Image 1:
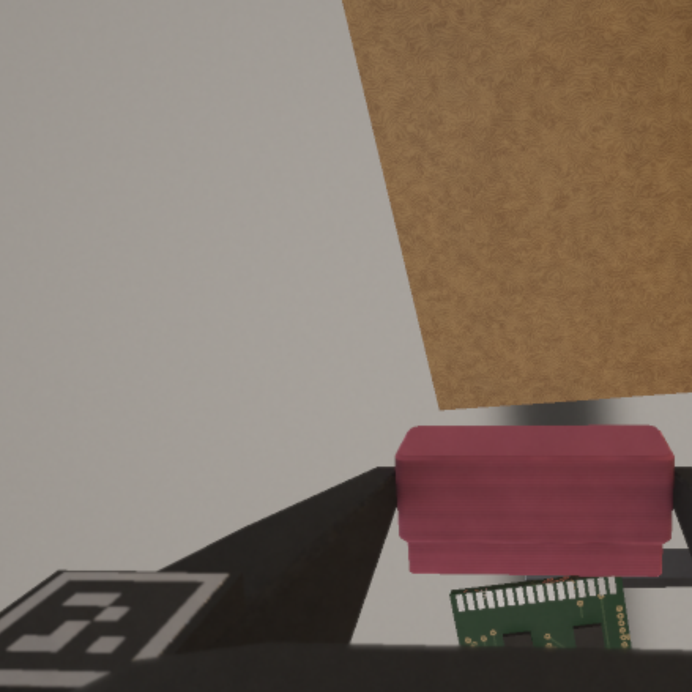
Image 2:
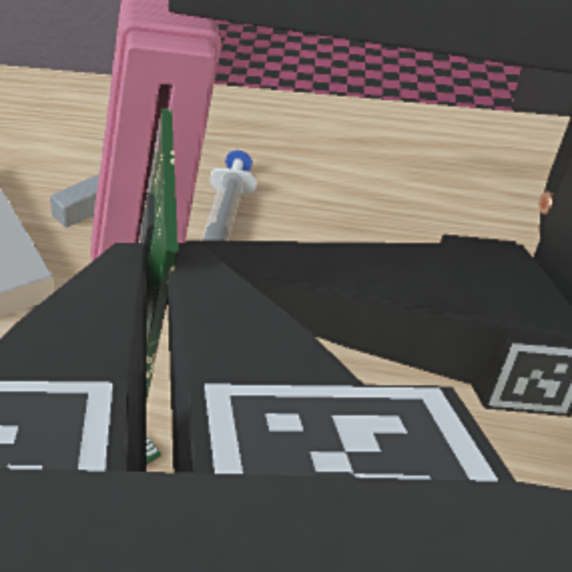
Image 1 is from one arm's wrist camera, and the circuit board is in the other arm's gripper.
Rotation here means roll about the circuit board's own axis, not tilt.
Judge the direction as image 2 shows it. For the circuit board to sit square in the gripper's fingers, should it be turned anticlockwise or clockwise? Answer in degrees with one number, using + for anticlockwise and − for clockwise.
+9

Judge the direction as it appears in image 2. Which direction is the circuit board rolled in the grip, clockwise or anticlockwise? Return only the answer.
clockwise

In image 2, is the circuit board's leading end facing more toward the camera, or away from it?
away
